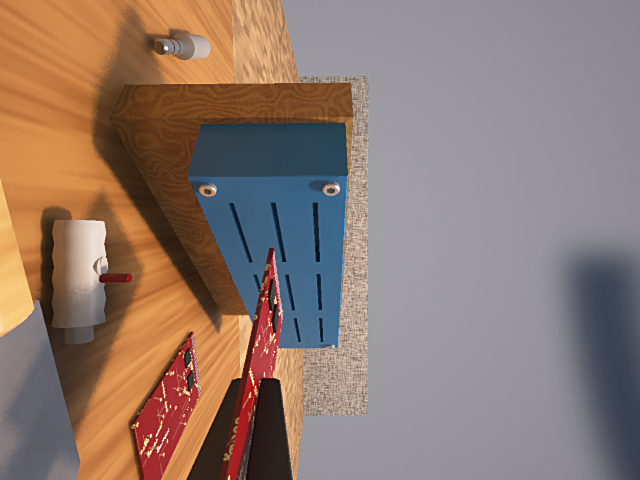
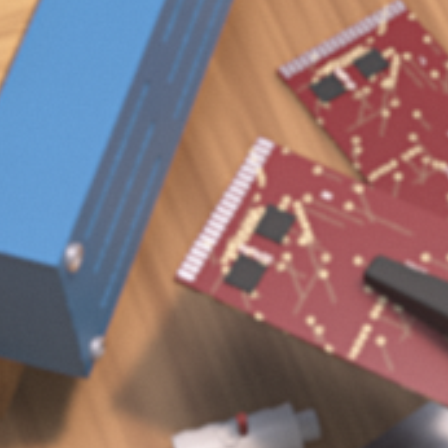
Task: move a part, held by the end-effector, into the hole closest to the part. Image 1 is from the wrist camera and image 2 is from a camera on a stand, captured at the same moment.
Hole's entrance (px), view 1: (279, 235)
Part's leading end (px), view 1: (276, 284)
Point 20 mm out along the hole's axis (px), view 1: (275, 280)
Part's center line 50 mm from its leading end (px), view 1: (251, 426)
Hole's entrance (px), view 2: (125, 195)
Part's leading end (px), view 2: (216, 207)
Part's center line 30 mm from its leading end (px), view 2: (338, 262)
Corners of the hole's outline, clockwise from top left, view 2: (154, 117), (154, 122), (95, 275), (94, 271)
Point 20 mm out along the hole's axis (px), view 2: (210, 216)
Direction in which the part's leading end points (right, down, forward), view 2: [-0.90, -0.42, 0.15]
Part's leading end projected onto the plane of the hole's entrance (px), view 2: (128, 185)
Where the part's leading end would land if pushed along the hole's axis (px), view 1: (280, 238)
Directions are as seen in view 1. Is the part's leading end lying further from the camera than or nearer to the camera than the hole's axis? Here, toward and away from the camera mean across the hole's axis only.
Further
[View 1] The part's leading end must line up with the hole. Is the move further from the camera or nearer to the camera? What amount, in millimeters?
Nearer, 2.3 mm
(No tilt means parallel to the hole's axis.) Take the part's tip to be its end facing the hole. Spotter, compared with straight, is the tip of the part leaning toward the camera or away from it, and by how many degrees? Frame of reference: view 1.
Away from the camera, 10°
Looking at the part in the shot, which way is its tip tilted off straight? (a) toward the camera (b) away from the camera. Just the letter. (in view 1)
b
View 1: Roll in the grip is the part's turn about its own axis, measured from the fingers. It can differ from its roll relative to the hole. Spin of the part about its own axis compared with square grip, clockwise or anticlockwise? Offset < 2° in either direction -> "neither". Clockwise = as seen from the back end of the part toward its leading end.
neither
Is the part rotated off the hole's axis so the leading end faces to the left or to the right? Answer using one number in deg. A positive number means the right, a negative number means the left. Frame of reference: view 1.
+5
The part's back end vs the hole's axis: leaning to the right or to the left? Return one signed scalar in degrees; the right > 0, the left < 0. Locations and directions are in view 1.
-5
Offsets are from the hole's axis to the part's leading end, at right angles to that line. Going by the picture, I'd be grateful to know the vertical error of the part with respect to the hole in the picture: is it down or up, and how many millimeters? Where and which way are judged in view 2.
Up, 2.2 mm
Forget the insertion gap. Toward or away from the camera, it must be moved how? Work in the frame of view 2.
Toward the camera
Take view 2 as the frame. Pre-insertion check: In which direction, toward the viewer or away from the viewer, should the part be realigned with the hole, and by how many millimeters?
Toward the viewer, 0.9 mm
